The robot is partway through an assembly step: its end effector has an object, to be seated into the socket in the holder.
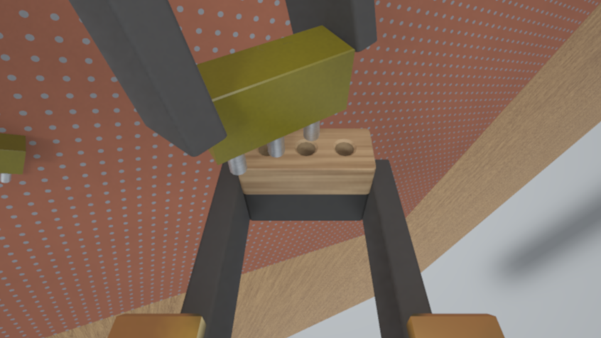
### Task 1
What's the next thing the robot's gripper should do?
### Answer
Twist the object 33.2° clockwise, as seen from its tail end. Move the object 9 mm right and 6 mm away from the camera. Then push it straight in.

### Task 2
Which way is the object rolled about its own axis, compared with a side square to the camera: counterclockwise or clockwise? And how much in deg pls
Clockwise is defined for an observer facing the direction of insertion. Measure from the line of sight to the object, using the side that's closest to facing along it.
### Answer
26.9° counterclockwise

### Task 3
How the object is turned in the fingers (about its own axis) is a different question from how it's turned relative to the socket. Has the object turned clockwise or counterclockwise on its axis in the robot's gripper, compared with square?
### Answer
clockwise

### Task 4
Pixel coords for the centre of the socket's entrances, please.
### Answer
(306,147)

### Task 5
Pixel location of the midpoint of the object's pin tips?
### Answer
(276,151)

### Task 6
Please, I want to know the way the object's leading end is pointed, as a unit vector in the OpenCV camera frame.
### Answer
[-0.02, 0.63, 0.78]

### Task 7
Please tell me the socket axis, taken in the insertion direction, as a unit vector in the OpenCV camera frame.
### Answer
[0.00, 0.63, 0.78]

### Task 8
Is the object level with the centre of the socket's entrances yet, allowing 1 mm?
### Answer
no

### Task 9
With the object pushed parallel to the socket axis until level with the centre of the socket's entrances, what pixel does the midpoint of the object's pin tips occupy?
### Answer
(277,162)

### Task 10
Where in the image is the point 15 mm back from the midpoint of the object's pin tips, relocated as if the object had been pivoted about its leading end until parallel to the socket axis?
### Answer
(272,111)

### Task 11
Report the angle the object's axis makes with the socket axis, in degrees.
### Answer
1.2
